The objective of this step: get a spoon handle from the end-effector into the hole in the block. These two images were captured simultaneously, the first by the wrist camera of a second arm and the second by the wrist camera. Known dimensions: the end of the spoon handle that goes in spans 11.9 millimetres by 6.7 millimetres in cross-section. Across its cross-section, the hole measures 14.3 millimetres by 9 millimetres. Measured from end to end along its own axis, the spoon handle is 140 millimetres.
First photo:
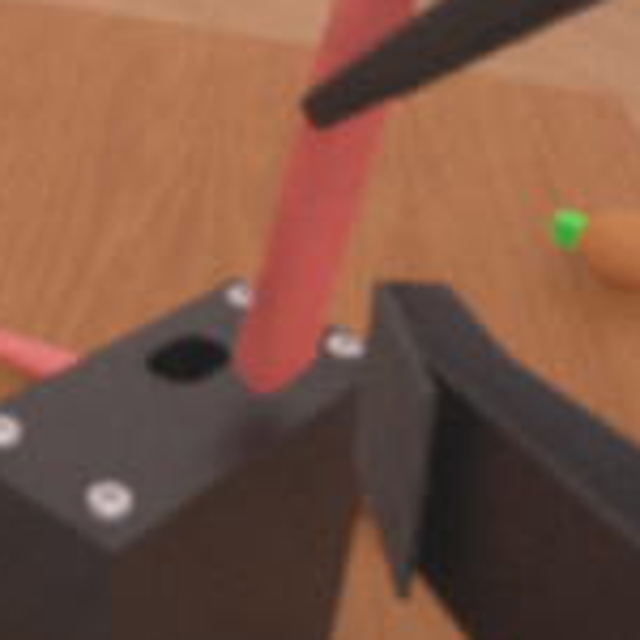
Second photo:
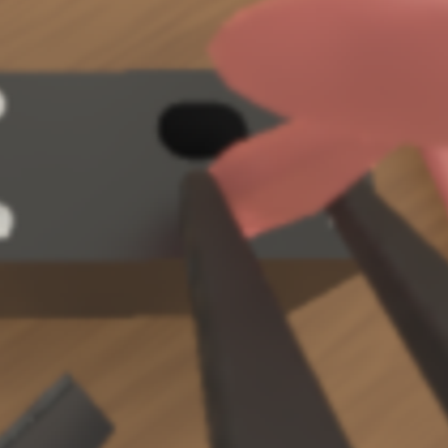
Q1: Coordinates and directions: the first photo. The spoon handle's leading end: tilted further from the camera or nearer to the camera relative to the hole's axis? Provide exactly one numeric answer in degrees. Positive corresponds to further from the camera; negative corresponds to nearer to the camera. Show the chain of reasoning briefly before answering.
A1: If it were straight, the spoon handle would be seen about 59° from end-on
It's seen about 48° from end-on
Its top leans 59 - 48 = 11° nearer to the camera, so its leading end points further from the camera
Final answer: 11

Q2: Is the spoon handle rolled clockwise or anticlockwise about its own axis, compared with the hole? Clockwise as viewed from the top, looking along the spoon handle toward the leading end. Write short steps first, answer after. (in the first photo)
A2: Across its leading end, its midline runs from [258, 368] to [278, 387]
Matched to the hole, that would run from [256, 369] to [280, 386]
So it's rolled about 11° clockwise
Final answer: Clockwise

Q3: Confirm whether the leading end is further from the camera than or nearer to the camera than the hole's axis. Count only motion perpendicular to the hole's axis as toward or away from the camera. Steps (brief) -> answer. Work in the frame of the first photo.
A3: The first photo: leading end at [268, 377], hole at [188, 359]
The second photo: leading end at [222, 209], hole at [202, 130]
Let g be the gap along the axis, d the offset away from the first photo's camera, and s the offset to the right in the first photo
s ≈ 10.9 mm
In the first photo it looks -0.6 mm out along the axis: 0.86 g + 0.51 d - 0.02 s = -0.6
In the second photo it looks -7.1 mm out along the axis: 0.36 g + 0.89 d - 0.27 s = -7.1
Solving: g = 3.1 mm, d = -5.9 mm
Final answer: Nearer

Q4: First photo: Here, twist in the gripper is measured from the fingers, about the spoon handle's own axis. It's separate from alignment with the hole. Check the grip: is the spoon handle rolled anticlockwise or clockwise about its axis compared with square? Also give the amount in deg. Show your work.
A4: Across its leading end, its midline runs from [258, 368] to [278, 387]
Square in the fingers, that would run from [256, 369] to [280, 386]
So it's rolled about 11° clockwise
Final answer: Clockwise, 11°

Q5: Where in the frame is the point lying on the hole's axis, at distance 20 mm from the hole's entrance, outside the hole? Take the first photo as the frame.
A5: [210, 229]

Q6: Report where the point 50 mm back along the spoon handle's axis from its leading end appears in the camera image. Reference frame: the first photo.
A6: [359, 58]

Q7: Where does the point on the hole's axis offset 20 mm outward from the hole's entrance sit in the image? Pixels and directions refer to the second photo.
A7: [233, 90]

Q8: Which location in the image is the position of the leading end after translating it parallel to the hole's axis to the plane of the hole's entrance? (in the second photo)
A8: [218, 213]

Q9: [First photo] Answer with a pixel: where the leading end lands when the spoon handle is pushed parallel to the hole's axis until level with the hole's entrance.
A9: [264, 397]

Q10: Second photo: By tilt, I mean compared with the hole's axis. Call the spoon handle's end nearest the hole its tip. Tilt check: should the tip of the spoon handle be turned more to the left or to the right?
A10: left

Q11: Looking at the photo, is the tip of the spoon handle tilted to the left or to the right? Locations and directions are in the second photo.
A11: To the right.

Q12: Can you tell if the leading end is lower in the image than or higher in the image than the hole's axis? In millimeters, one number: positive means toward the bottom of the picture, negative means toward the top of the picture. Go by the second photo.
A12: 12.4
